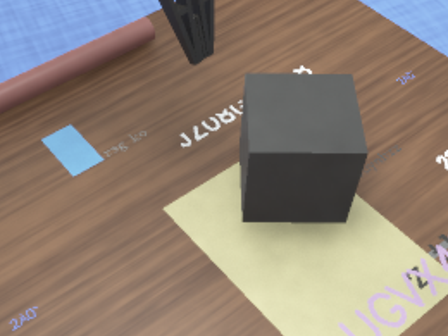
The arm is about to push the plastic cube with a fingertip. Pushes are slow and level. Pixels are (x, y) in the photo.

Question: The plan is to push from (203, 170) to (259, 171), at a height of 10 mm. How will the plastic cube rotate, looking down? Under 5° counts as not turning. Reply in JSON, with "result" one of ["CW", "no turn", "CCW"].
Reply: {"result": "no turn"}
